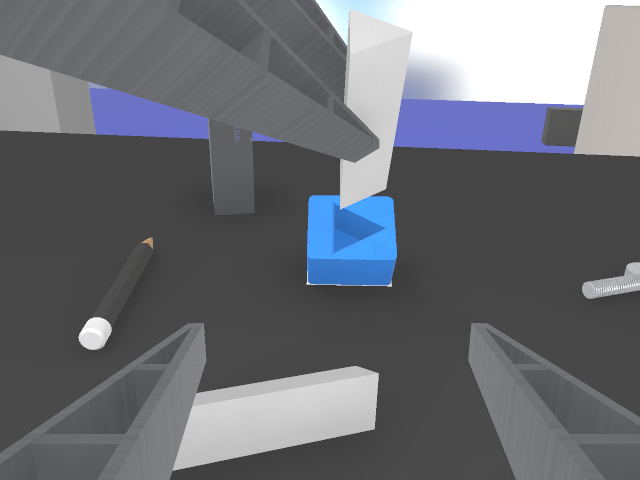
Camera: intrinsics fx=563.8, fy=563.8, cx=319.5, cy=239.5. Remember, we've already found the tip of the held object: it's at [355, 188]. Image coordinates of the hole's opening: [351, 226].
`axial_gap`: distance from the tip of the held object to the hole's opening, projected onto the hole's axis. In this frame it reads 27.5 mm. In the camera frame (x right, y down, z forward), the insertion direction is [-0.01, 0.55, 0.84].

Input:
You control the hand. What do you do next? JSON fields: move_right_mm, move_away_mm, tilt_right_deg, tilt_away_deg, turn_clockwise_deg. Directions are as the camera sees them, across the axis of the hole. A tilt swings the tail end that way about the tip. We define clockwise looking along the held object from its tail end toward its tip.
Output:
{"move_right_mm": 0.0, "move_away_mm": 0.0, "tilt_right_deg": 0, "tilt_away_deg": 0, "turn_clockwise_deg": 0}
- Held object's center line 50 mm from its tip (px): [364, 95]
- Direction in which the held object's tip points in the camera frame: [-0.01, 0.55, 0.84]
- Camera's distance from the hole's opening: 25.5 cm
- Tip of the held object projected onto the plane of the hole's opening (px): [351, 226]
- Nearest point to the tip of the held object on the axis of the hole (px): [355, 188]
